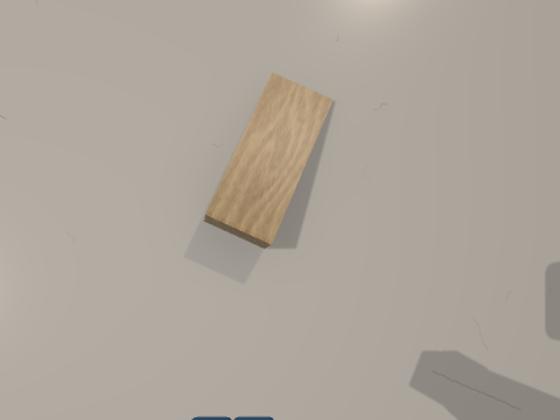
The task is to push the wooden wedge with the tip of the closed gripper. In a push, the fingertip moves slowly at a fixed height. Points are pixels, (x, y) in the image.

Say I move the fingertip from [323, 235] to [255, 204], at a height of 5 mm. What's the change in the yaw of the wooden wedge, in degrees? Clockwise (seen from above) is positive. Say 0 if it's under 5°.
24

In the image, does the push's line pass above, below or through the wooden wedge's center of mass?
Below it

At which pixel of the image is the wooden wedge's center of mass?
[261, 176]

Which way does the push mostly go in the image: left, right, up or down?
left
